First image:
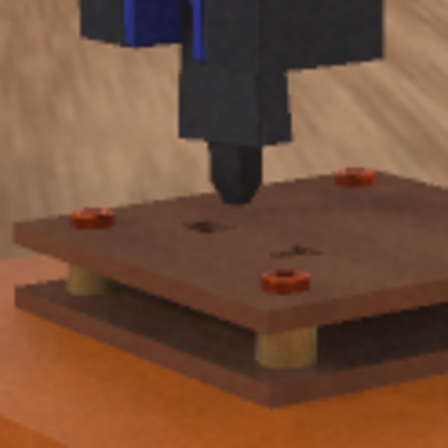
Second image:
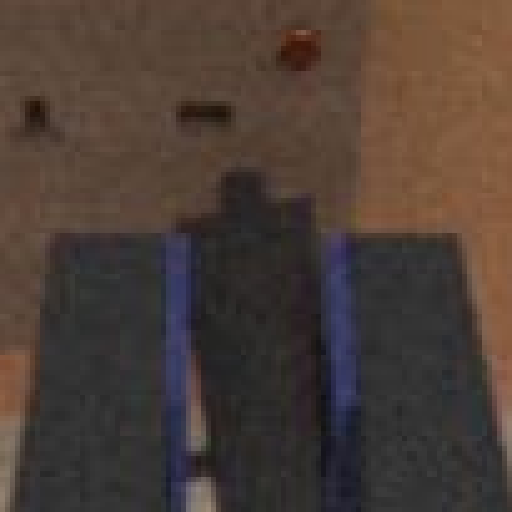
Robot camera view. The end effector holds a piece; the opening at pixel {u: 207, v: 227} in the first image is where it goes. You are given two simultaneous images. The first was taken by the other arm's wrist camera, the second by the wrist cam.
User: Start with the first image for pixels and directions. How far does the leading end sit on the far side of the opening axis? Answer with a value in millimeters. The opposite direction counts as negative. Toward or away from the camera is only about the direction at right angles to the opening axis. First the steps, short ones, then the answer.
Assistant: The first image: leading end at (237, 203), opening at (207, 227)
The second image: leading end at (242, 175), opening at (202, 119)
Let g be the gap along the axis, d the offset away from the first image's camera, and s the offset to the right in the first image
s ≈ 2.8 mm
In the first image it looks 2.0 mm out along the axis: 0.98 g + 0.21 d = 2.0
In the second image it looks 3.3 mm across the axis (right is positive): 0.84 d - 0.54 s = 3.3
Solving: g = 0.8 mm, d = 5.7 mm
Final answer: 5.7
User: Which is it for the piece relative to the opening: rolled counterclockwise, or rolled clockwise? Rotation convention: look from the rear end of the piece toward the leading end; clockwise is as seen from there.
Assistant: Counterclockwise
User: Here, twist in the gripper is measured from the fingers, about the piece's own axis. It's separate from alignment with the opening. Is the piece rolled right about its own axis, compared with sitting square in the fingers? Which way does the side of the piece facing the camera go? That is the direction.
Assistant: Yes
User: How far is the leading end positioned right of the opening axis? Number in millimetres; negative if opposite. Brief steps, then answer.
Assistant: Leading end at (237, 203), opening at (207, 227)
Gap along the axis ≈ 0.9 mm
Pushed straight in, it lands at (237, 213)
Its miss has a component of 30.0 px right
Scale that way ≈ 10.8 px/mm
Offset = 30.0 / 10.8 = 2.8 mm
Final answer: 2.8
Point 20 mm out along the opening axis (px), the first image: (200, 7)
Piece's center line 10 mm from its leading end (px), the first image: (233, 95)
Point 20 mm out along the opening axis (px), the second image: (203, 293)
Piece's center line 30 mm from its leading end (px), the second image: (267, 457)
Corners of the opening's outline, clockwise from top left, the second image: (175, 103), (230, 103), (230, 134), (175, 134)
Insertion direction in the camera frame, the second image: [0.00, -0.73, 0.68]
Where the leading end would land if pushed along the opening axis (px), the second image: (242, 168)
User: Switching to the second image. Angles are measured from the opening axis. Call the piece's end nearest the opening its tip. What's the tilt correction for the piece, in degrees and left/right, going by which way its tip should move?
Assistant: 3° right
